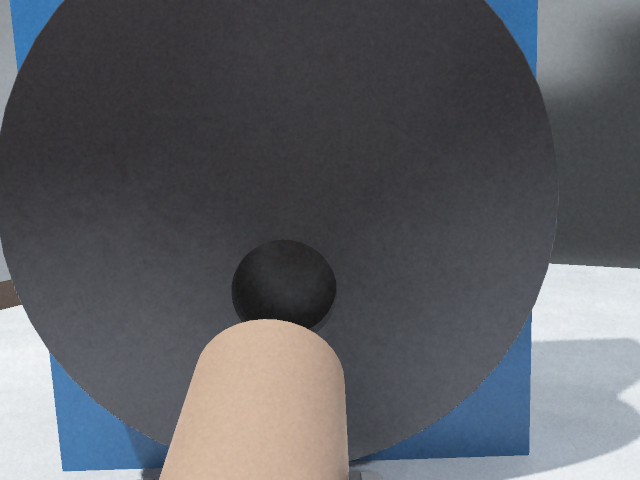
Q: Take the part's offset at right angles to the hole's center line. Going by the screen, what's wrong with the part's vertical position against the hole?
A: It's low
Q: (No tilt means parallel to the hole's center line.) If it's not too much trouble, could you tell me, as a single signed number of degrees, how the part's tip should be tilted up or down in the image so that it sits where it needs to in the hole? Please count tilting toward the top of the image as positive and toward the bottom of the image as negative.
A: -16°
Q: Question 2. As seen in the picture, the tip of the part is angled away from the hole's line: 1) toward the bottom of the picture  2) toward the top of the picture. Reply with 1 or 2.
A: 2
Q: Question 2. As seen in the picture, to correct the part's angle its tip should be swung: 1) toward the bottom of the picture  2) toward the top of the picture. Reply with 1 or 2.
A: 1
